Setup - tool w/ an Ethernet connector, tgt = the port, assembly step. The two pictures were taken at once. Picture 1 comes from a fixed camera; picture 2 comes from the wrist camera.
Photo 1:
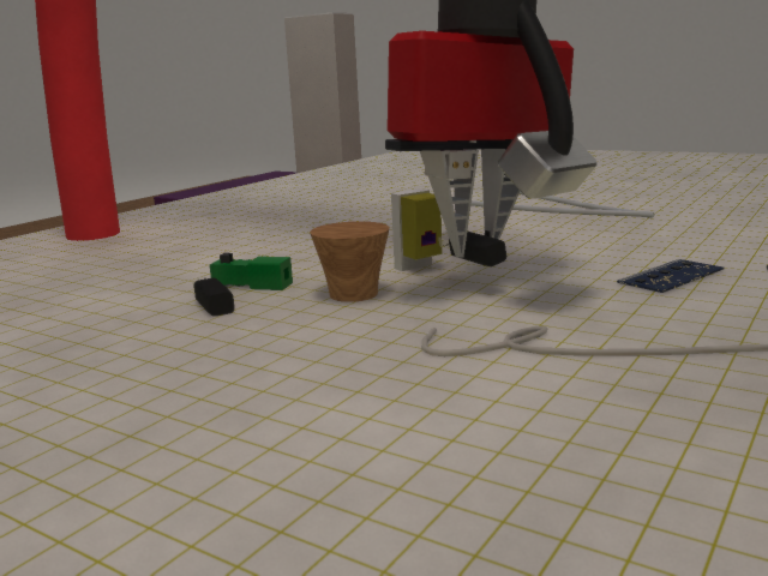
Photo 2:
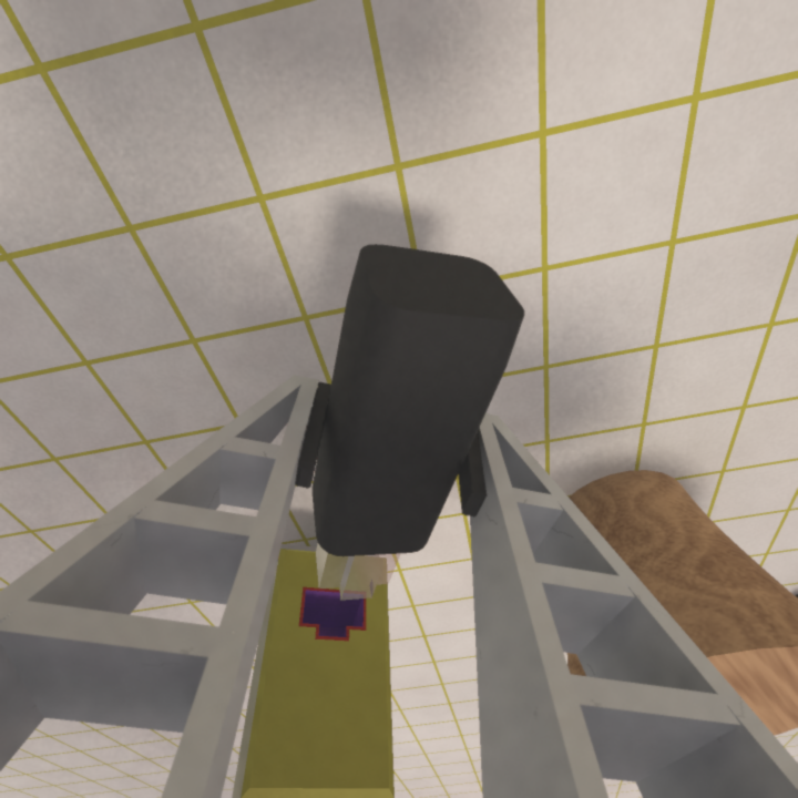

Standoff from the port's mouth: 20.3 mm
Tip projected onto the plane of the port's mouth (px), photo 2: [334, 626]
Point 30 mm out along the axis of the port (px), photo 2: [360, 515]

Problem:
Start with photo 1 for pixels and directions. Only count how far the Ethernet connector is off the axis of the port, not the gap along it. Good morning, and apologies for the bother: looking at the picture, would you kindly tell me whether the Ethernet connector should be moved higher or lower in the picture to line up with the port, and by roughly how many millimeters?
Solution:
Lower, by 3.2 mm

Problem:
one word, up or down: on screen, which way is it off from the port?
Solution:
up
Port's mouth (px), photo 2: [334, 608]
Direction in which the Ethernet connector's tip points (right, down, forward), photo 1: [-0.53, -0.22, 0.82]
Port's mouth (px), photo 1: [428, 239]

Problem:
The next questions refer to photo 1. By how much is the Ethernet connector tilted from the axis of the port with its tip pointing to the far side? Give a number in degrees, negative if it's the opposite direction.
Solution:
0.1

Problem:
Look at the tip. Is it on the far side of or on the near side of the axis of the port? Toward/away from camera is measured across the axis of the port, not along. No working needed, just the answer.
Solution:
Near side

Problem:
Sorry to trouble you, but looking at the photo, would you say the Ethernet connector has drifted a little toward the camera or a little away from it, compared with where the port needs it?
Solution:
toward
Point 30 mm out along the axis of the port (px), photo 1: [454, 246]
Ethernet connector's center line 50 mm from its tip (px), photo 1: [492, 252]
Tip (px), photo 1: [445, 239]
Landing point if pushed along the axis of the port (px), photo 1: [428, 234]
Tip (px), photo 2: [351, 568]

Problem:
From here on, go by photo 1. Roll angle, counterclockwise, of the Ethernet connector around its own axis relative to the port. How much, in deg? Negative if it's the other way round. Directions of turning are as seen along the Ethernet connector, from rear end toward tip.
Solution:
9.2

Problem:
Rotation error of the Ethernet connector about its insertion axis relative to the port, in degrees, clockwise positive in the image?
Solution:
-9.2
